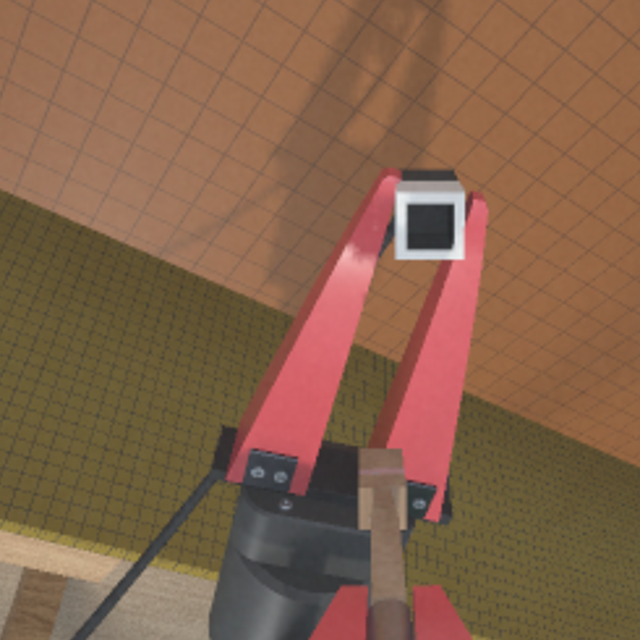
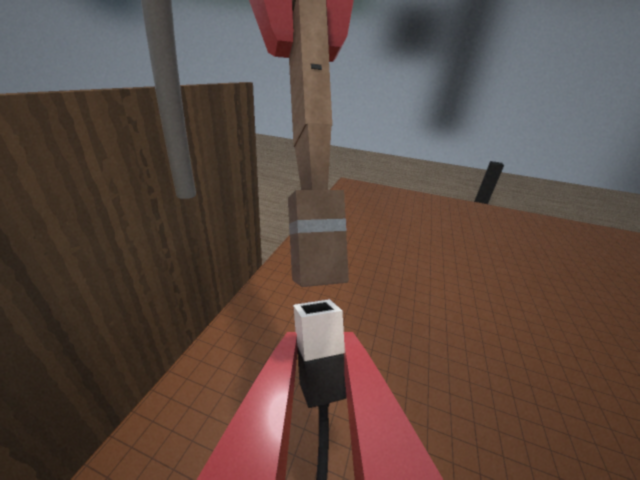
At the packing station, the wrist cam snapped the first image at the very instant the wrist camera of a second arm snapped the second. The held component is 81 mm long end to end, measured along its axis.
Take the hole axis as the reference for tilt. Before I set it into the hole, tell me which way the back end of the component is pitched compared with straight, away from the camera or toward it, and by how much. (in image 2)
Away from the camera by 5.1°

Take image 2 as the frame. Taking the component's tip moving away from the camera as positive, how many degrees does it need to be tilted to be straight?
5.1°

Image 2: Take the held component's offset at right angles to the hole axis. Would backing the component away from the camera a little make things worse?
No

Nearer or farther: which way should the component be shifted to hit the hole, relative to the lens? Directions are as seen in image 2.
Farther

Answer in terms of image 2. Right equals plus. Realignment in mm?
-1.3 mm
